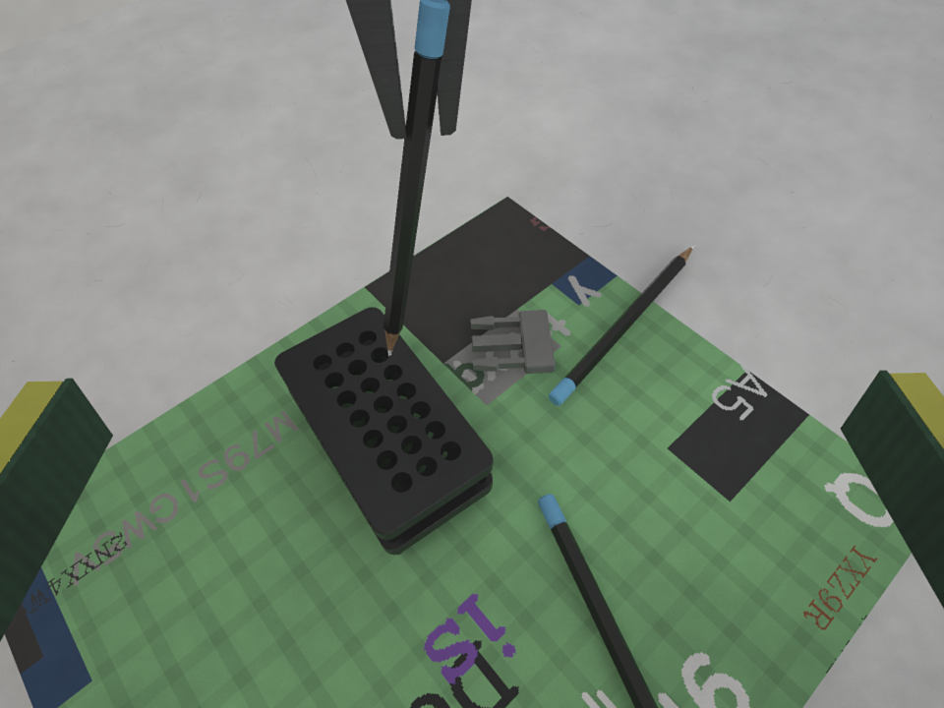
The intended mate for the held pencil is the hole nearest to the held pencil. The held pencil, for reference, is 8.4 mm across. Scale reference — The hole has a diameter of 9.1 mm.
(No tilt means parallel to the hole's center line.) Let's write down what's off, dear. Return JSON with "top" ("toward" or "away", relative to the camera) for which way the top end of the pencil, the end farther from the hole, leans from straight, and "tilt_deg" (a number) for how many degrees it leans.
{"top": "away", "tilt_deg": 4.9}

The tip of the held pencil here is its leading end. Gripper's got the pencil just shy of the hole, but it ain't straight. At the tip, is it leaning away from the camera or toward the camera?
Toward

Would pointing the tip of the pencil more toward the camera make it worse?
Yes

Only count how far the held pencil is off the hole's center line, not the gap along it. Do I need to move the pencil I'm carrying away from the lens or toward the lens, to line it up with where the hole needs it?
I need to move it toward the lens.

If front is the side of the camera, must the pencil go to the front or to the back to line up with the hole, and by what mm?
To the front, 1.7 mm.

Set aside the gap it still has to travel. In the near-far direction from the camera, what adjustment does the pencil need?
Move it nearer the camera.

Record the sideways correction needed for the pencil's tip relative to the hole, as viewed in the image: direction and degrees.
Right, 13.9°

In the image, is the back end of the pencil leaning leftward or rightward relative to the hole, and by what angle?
Rightward, 13.9°
